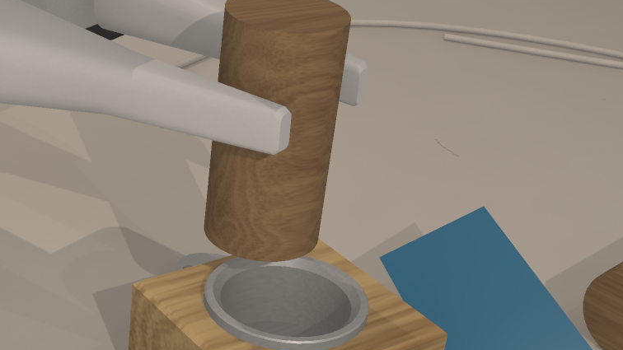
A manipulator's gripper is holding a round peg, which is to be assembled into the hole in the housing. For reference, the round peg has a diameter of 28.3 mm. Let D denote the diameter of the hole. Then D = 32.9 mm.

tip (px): x=261, y=231
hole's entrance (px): x=286, y=294
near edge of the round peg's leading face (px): x=256, y=260
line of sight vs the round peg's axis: 61°
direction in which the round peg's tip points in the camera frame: [-0.10, 0.87, 0.48]
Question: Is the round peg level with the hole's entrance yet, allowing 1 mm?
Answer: no
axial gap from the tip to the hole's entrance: 14.1 mm
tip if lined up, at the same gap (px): x=293, y=245
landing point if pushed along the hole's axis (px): x=255, y=279
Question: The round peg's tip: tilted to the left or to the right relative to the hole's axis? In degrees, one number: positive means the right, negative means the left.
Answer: 0
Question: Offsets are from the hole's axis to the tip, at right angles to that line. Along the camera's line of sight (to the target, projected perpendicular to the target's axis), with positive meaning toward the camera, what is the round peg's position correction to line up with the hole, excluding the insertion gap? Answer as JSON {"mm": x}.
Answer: {"mm": 4.6}
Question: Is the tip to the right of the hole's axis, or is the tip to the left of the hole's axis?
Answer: left
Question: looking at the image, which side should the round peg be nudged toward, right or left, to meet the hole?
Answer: right
